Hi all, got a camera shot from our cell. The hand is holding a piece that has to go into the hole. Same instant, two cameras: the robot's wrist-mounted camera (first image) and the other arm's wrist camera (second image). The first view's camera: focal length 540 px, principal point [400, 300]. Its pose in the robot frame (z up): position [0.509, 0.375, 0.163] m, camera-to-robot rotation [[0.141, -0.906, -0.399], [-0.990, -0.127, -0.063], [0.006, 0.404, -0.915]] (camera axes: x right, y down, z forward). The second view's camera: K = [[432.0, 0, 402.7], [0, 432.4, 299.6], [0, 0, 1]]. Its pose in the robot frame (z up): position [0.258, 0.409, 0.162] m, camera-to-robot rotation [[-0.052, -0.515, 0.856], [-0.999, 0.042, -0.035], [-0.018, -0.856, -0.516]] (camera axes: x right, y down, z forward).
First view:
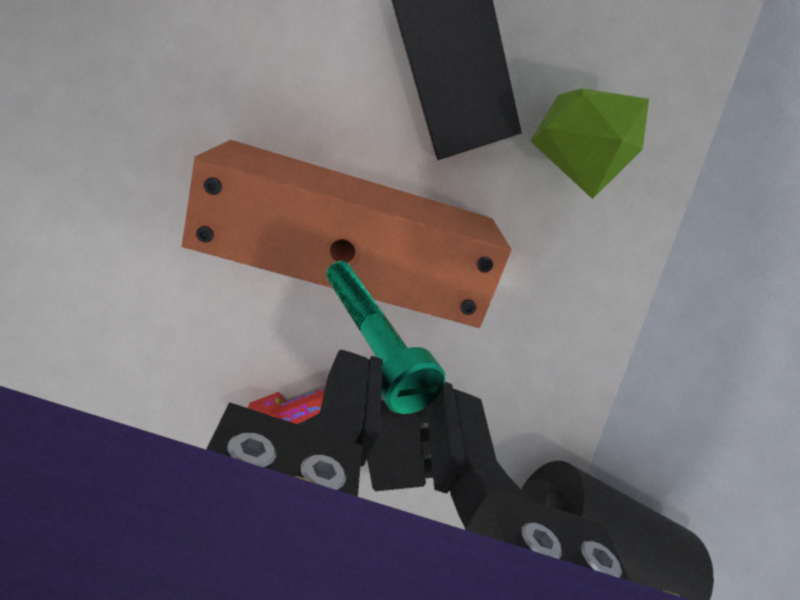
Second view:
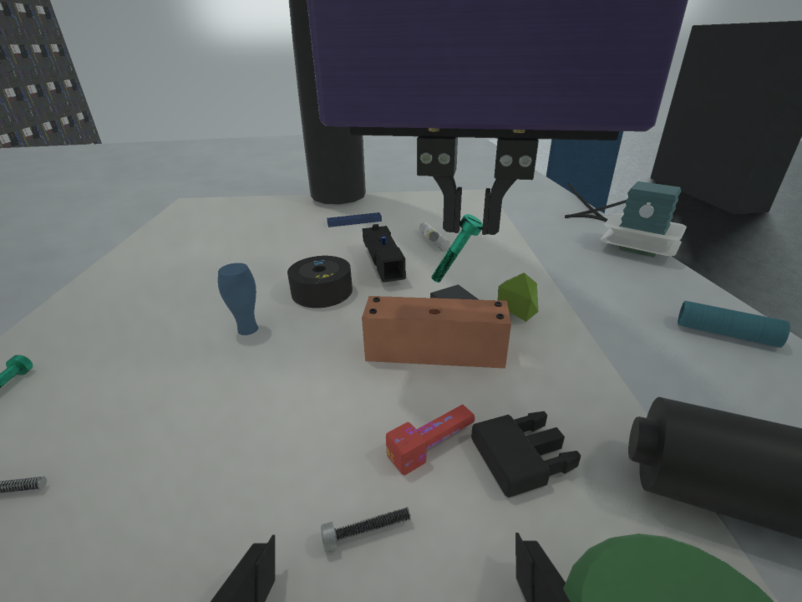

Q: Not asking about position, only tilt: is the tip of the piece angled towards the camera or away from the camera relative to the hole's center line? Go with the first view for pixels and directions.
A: Towards
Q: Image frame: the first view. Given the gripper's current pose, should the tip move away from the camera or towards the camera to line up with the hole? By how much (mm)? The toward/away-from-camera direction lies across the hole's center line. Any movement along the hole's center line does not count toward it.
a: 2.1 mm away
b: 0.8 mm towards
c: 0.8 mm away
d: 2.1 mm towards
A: a
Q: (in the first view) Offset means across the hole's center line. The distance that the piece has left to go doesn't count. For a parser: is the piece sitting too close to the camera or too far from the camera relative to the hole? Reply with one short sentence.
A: It is too close to the camera.
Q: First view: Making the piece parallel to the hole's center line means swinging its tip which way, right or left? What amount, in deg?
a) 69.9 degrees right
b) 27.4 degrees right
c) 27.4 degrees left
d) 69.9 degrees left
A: b
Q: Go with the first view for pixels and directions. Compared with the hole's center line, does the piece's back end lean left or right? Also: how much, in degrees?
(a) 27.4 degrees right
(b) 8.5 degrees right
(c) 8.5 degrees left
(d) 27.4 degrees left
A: a
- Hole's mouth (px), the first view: [342, 253]
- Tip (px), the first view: [338, 272]
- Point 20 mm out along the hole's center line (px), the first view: [333, 282]
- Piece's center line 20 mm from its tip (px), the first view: [372, 323]
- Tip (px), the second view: [435, 279]
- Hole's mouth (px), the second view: [434, 309]
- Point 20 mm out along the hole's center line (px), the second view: [435, 278]
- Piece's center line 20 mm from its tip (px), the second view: [454, 251]
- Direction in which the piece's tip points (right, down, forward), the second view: [-0.43, 0.70, 0.57]
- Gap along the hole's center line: 18.5 mm
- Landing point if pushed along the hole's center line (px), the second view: [435, 307]
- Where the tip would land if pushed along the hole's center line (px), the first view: [345, 246]
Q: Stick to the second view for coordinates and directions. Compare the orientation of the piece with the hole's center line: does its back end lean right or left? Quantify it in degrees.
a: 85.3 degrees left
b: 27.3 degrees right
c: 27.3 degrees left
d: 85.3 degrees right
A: b
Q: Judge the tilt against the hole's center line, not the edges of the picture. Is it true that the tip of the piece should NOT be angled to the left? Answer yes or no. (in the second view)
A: yes
